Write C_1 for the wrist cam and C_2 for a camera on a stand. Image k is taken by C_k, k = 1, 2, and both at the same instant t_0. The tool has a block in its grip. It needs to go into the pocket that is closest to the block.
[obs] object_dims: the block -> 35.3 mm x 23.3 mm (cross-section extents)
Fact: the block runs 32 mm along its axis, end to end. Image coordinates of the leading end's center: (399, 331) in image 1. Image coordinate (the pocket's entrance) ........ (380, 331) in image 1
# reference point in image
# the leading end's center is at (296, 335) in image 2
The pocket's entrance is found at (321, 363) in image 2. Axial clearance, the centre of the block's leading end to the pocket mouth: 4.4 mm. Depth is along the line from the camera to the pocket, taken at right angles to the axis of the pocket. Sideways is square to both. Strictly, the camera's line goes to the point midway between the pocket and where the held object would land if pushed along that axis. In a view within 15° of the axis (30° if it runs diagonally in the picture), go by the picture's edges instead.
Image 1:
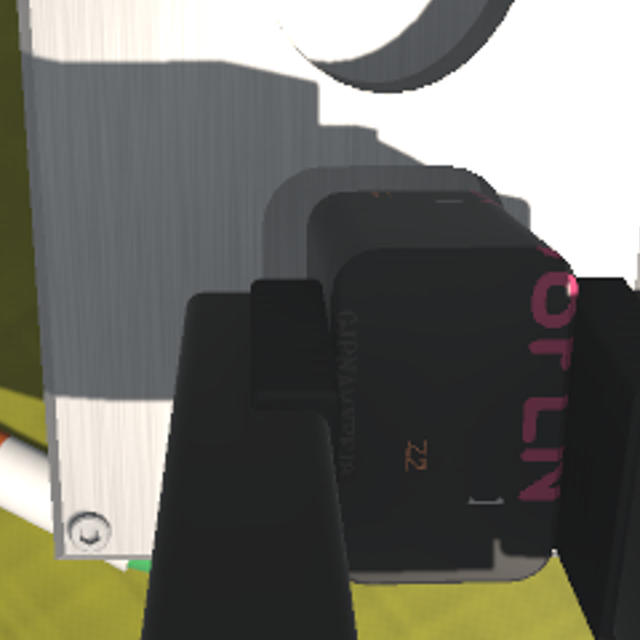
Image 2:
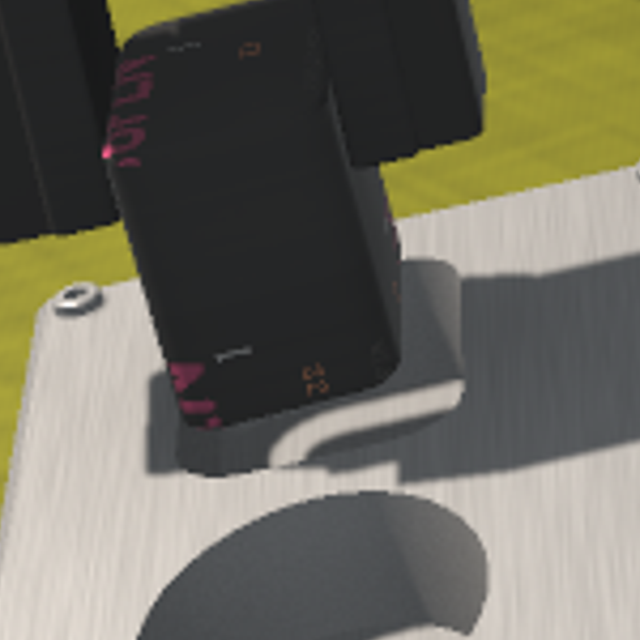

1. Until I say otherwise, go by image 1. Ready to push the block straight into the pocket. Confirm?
Yes. It's lined up and straight, so slide it straight in.
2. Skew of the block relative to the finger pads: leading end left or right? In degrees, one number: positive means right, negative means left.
-2
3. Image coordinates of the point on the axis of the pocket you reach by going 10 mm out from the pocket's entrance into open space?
(390, 355)
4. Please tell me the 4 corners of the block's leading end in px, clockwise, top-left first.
(313, 197), (494, 195), (478, 455), (310, 458)
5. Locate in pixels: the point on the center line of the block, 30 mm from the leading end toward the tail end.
(445, 420)
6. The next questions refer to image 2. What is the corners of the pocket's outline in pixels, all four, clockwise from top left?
(190, 307), (458, 246), (463, 423), (171, 491)
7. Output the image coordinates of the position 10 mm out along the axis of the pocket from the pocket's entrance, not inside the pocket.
(300, 279)
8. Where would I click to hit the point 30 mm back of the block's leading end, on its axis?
(223, 83)
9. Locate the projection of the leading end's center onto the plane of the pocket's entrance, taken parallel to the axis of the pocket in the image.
(305, 372)
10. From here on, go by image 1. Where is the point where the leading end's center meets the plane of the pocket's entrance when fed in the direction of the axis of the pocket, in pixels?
(394, 321)
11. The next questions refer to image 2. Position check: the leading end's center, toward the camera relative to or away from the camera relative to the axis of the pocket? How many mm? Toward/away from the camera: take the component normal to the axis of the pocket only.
Toward, 1.1 mm
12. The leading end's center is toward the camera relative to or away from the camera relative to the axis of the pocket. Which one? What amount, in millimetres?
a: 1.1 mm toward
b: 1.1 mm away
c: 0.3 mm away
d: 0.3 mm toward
a
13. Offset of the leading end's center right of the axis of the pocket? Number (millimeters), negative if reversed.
-1.9
